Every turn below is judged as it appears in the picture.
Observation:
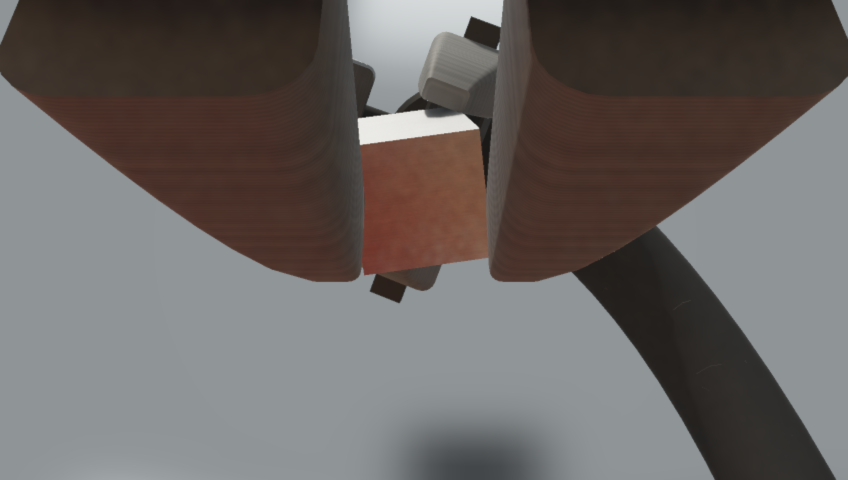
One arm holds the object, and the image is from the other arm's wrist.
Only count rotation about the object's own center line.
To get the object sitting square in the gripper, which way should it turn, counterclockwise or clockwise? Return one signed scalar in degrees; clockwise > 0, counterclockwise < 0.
27.6
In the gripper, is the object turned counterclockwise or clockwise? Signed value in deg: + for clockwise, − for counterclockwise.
-27.6
